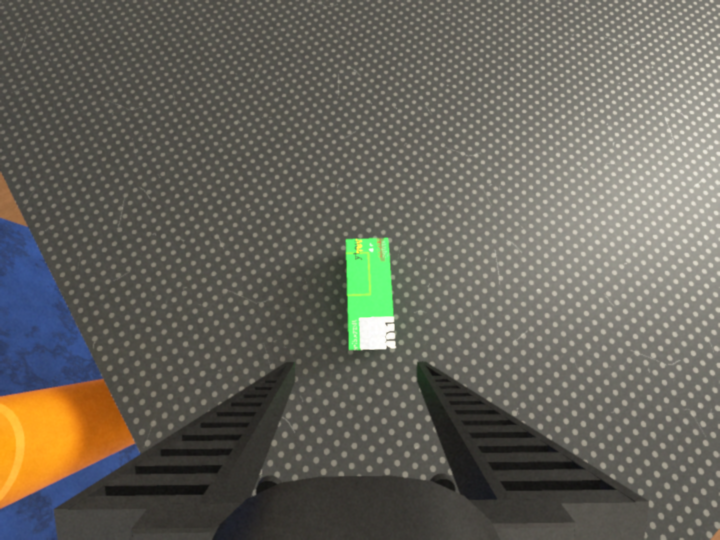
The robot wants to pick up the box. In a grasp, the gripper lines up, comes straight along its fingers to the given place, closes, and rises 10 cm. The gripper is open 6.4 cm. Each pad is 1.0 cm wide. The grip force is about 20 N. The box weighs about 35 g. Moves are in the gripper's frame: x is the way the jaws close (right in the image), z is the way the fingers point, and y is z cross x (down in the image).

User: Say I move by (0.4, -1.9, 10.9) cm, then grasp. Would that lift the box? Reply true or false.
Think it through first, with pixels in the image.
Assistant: Open fingertips: (325, 294) and (395, 294)
Their height above the table: 1.9 cm
Way in: clear.
The fingers overlap it by 2.5 cm from their tips.
Width at the pads: 3.6 cm
Once gripped, the pads press on it head-on.
Weight: about 35 g
Center of mass: (368, 294)
The pads can hold that.
Answer: true

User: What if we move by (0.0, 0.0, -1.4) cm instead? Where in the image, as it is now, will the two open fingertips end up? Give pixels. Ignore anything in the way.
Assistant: (288, 385) and (423, 385)

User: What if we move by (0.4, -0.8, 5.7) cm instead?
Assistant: (317, 323) and (405, 323)

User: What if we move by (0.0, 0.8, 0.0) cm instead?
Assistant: (295, 386) and (416, 385)

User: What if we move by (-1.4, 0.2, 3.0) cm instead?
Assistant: (283, 351) and (384, 351)

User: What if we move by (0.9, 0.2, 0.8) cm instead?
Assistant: (314, 368) and (429, 367)

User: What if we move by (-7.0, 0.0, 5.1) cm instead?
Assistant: (211, 337) and (302, 336)

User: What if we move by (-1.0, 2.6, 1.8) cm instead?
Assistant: (286, 397) and (392, 396)

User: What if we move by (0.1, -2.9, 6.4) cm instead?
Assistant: (314, 293) and (399, 293)
